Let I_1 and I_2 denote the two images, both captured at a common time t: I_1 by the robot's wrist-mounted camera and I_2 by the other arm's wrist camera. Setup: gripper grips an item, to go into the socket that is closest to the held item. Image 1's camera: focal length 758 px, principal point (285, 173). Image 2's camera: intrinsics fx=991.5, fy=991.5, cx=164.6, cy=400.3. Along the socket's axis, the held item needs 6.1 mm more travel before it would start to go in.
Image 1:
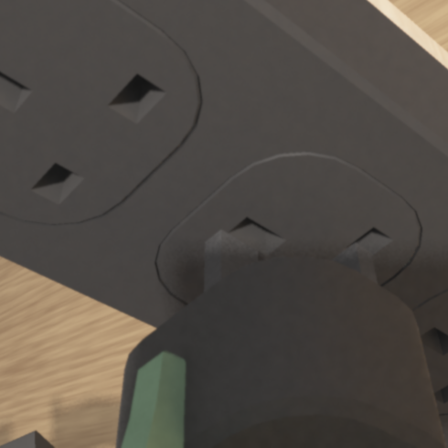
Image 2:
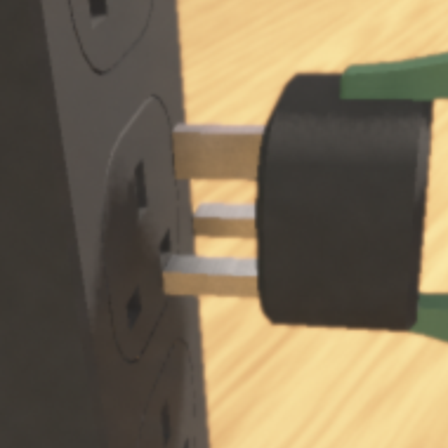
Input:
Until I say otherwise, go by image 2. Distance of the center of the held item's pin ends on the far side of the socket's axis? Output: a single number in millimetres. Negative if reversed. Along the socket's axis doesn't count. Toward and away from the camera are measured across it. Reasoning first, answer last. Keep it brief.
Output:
Image 2: leading end at (177, 194), socket at (145, 229)
Image 1: leading end at (264, 264), socket at (288, 254)
Let g be the gap along the axis, d the offset away from image 2's camera, and s the offset downward in image 2
s ≈ -6.0 mm
In image 2 it looks 5.2 mm out along the axis: 0.96 g + 0.28 d = 5.2
In image 1 it looks -4.2 mm across the axis (right is positive): 0.95 d + 0.31 s = -4.2
Solving: g = 6.1 mm, d = -2.5 mm
Answer: -2.5

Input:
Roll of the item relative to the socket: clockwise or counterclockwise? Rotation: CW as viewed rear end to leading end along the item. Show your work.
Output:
Across its leading end, its midline runs from (172, 128) to (181, 255)
Matched to the socket, that would run from (171, 128) to (182, 255)
So it's rolled about 2° clockwise
Answer: Clockwise

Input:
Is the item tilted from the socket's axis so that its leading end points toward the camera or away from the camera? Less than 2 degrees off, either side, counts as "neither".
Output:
neither
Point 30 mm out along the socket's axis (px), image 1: (301, 402)
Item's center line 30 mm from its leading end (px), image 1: (273, 424)
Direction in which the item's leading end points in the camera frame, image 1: [-0.06, -0.66, 0.75]
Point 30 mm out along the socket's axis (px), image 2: (317, 235)
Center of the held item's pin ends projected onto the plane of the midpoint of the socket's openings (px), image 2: (142, 193)
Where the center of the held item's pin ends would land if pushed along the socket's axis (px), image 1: (263, 237)

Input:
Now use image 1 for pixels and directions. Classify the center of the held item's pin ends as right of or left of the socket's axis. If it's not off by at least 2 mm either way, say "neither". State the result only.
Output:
Left
